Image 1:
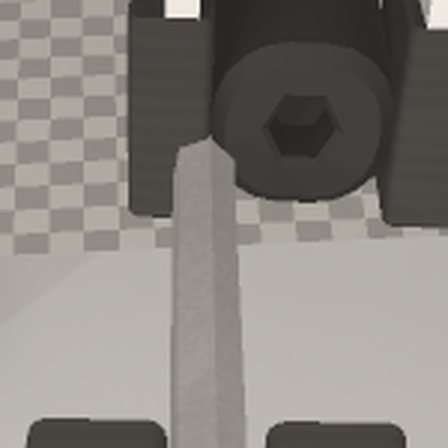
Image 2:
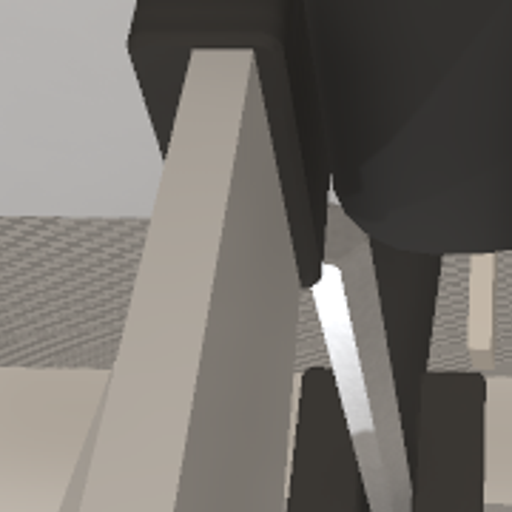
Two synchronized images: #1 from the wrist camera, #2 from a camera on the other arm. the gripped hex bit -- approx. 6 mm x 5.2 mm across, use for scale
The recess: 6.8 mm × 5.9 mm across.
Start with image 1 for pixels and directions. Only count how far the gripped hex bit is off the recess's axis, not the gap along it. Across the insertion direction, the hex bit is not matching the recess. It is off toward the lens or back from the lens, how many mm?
Toward the lens, 1 mm.
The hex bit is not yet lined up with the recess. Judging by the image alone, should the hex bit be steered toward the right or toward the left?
Toward the right
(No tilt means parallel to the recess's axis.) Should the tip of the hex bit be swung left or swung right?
It should be swung right.
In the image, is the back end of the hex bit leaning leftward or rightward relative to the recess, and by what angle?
Rightward, 1.5°
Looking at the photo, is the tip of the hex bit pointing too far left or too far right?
It's pointing too far left.
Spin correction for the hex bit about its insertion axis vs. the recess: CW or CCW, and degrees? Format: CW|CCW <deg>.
CW 19.8
